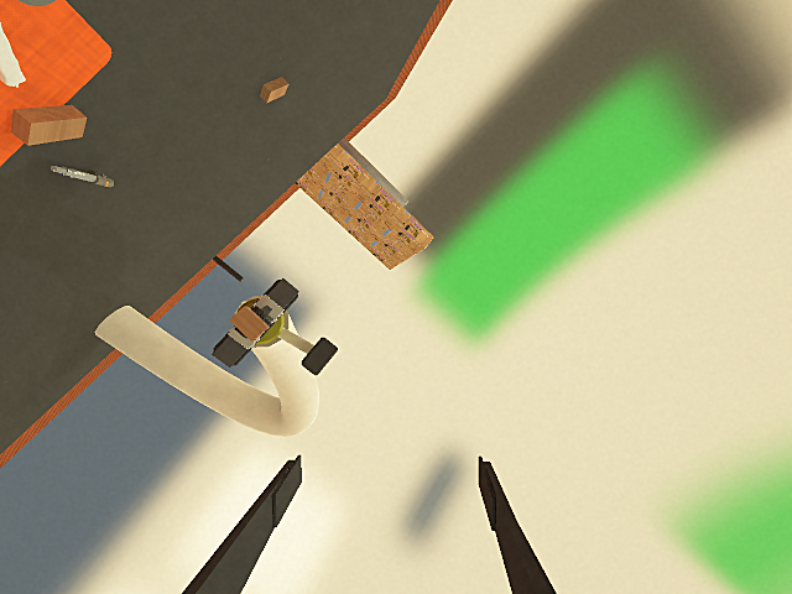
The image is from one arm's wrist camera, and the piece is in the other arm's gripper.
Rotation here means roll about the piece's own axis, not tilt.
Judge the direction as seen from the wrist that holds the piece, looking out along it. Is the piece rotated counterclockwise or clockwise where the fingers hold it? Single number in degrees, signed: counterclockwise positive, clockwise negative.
5.8

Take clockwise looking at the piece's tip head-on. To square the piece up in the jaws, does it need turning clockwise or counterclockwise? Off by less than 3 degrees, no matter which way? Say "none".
counterclockwise
